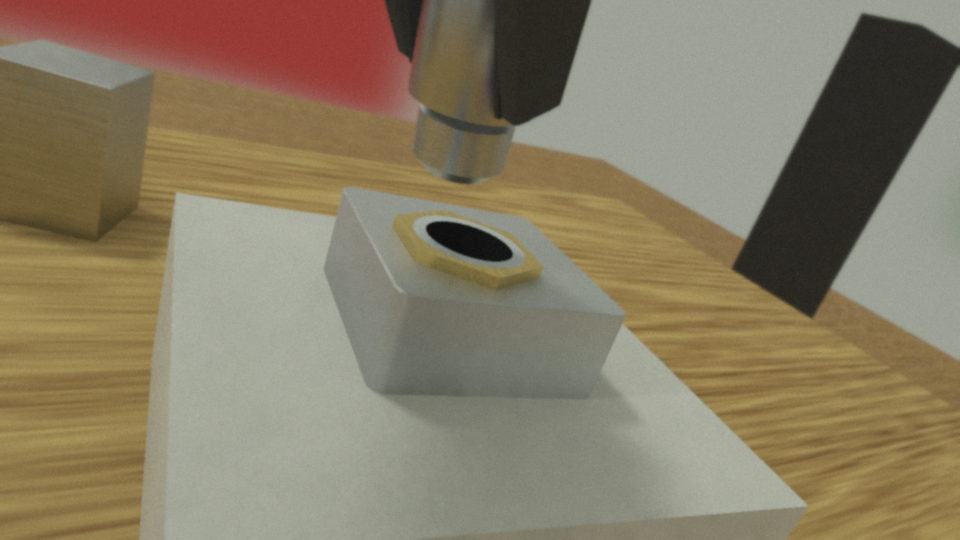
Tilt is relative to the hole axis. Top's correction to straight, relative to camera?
10° away from the camera.
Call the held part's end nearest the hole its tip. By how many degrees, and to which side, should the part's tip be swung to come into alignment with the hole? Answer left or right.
4 degrees, left
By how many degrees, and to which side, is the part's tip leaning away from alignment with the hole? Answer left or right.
4 degrees, right
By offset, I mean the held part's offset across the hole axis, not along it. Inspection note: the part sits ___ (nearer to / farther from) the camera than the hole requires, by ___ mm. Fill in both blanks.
Nearer to, 1.9 mm
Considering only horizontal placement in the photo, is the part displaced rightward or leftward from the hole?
It's displaced leftward.
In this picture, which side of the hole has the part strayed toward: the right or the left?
It has strayed toward the left.
